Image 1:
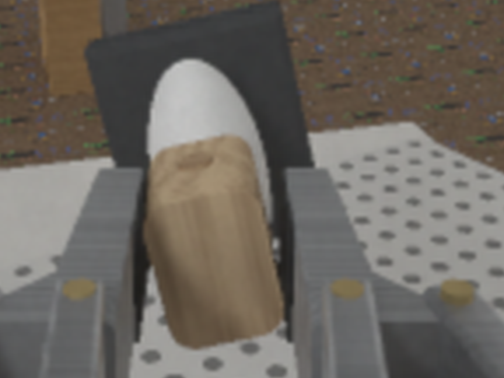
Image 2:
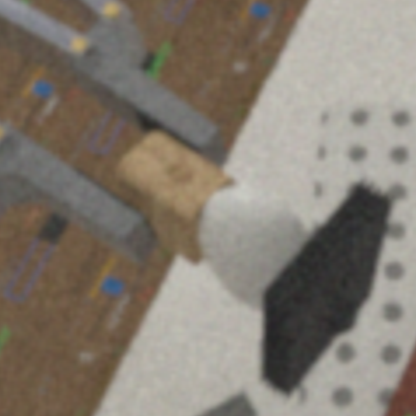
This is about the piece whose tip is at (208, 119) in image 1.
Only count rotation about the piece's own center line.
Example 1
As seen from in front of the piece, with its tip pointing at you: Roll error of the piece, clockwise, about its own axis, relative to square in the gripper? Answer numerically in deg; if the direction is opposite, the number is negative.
13
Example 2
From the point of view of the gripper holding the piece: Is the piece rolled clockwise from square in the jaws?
no
